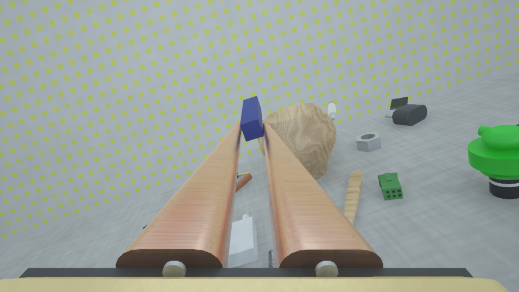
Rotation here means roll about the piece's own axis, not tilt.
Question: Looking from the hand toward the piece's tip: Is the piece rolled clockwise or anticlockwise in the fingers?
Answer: Anticlockwise
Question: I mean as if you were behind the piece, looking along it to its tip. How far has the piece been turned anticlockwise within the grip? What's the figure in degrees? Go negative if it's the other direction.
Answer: 19
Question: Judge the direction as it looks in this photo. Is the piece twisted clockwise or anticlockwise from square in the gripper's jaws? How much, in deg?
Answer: Anticlockwise, 19°
